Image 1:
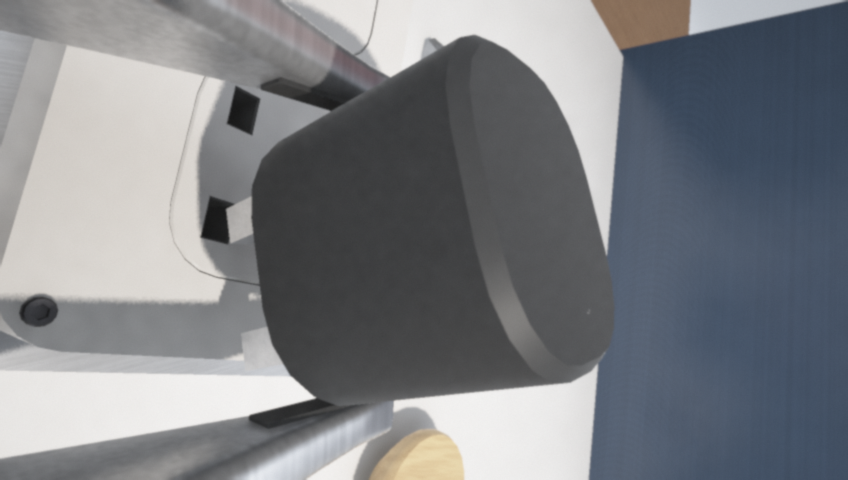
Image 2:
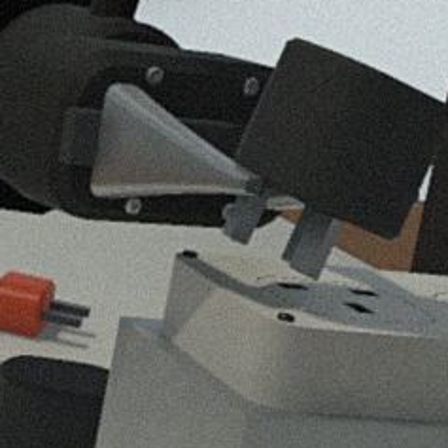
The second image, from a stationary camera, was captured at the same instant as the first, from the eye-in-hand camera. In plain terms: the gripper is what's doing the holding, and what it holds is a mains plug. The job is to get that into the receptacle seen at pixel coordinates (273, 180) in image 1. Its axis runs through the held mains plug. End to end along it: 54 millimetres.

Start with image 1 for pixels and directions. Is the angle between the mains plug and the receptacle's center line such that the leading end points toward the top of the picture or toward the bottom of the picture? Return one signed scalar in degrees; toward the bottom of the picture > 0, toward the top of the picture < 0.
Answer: 15

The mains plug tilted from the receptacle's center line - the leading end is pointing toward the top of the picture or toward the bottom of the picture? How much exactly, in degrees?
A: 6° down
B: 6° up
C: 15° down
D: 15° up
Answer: C

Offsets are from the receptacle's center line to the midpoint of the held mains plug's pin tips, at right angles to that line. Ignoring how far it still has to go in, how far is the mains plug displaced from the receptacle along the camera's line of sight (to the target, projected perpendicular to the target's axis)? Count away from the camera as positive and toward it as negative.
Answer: -2.9 mm

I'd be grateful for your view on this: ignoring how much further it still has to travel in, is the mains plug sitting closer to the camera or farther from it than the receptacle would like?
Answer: closer

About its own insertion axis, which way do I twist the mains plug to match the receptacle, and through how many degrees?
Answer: Clockwise, through 11 degrees.

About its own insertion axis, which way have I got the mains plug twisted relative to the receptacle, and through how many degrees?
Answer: Counterclockwise, through 11 degrees.

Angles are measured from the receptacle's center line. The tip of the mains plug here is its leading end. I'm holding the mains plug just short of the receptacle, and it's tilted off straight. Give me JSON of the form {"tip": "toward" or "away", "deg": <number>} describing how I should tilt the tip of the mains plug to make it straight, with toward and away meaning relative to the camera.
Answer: {"tip": "away", "deg": 3}

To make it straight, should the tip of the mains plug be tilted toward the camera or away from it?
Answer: The tip should be tilted 3° away from the camera.
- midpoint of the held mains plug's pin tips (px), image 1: (287, 286)
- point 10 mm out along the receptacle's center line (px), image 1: (304, 177)
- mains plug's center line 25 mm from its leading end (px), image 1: (385, 255)
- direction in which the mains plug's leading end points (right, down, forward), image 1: [-0.80, 0.25, 0.55]
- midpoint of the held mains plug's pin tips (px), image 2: (285, 264)
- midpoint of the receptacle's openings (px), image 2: (345, 299)
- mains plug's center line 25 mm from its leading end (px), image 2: (325, 176)
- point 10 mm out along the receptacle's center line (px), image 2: (352, 263)
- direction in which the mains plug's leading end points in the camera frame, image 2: [-0.41, 0.91, 0.04]
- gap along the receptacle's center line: 8.4 mm
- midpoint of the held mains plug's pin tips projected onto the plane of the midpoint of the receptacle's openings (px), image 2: (278, 295)
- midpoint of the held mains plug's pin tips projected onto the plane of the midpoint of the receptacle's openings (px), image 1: (261, 283)
